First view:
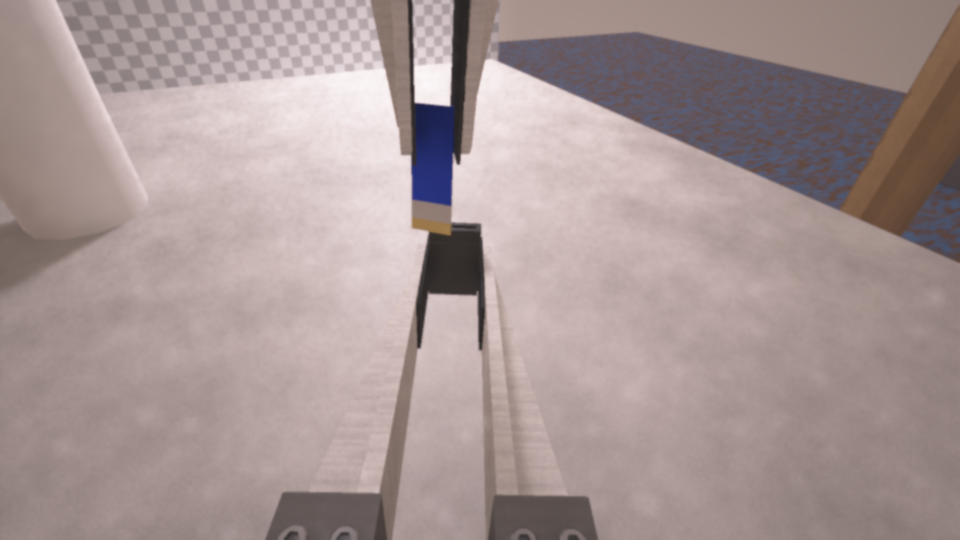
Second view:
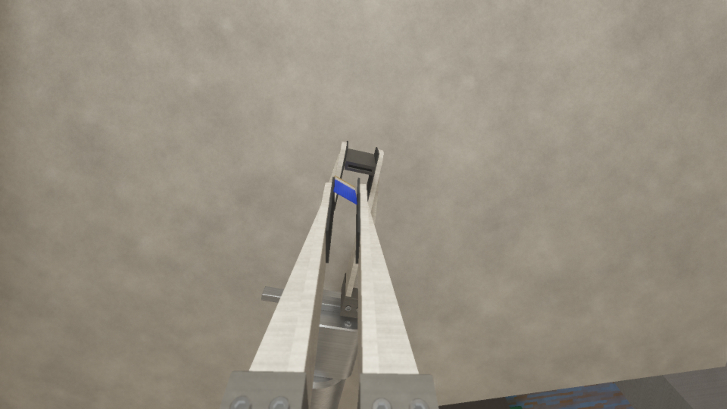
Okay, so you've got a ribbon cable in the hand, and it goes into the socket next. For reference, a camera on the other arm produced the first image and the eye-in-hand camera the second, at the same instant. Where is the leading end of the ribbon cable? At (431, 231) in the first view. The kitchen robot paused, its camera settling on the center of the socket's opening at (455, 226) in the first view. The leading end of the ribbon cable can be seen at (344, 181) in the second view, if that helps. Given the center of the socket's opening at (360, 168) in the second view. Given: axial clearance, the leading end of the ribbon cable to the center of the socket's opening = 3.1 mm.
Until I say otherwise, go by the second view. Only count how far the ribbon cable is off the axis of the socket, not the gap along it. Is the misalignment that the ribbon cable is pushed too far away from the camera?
Yes
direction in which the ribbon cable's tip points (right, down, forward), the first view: [-0.06, 0.89, 0.46]
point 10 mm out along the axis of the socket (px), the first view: (455, 201)

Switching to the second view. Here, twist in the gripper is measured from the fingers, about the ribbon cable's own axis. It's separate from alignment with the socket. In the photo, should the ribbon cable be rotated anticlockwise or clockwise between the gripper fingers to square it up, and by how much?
It should be rotated 28° anticlockwise between the fingers.

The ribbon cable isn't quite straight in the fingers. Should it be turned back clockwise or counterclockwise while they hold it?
It should be turned back counterclockwise, 28 degrees.
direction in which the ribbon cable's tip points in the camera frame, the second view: [-0.07, -0.26, 0.96]

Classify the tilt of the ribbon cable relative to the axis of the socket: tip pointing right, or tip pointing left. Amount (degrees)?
left, 2°

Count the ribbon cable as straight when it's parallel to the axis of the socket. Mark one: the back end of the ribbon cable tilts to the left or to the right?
right

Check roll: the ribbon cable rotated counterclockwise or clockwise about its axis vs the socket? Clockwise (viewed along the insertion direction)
clockwise

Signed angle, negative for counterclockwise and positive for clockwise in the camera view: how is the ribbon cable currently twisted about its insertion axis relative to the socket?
19°
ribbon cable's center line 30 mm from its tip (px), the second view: (345, 193)
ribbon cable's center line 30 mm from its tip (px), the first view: (432, 139)
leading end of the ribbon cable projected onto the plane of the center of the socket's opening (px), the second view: (344, 179)
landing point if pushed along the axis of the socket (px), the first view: (431, 239)

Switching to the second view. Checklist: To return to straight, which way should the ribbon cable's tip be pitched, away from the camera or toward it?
The tip should be pitched 9° toward the camera.
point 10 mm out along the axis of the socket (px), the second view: (360, 173)

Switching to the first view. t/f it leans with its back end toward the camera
false
